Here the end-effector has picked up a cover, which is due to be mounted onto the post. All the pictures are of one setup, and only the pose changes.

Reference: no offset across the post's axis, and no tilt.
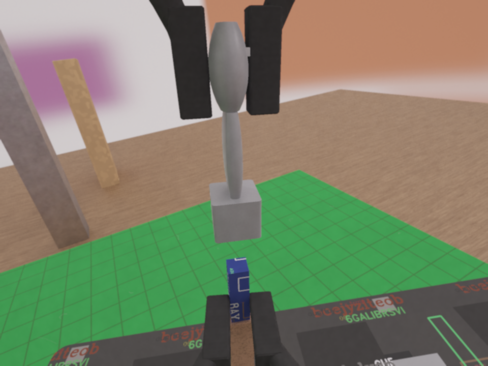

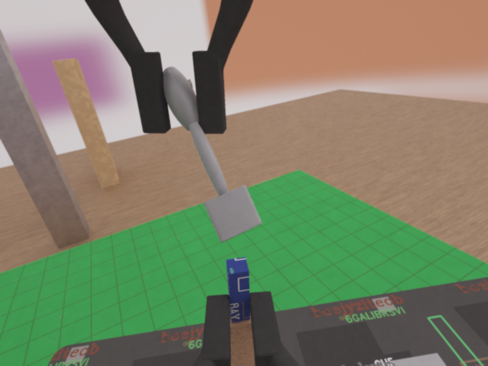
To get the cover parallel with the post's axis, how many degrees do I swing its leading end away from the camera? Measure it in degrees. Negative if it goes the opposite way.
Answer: 27

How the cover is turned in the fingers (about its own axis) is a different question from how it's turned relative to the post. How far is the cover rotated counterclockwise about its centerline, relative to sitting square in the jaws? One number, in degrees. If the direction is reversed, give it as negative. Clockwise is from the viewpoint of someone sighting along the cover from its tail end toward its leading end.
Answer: 14

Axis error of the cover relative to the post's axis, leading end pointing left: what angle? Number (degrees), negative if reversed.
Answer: -21

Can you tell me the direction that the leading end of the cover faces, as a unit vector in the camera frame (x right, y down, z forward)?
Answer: [0.40, 0.91, 0.00]

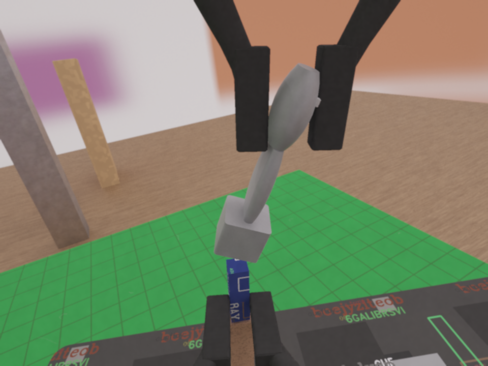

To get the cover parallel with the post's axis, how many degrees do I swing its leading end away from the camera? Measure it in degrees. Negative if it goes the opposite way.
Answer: -7

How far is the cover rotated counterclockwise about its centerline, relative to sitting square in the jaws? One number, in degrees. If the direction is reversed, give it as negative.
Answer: -1

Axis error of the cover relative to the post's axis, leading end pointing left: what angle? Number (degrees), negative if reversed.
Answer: 18

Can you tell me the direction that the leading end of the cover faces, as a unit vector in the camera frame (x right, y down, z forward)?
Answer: [-0.30, 0.80, 0.52]
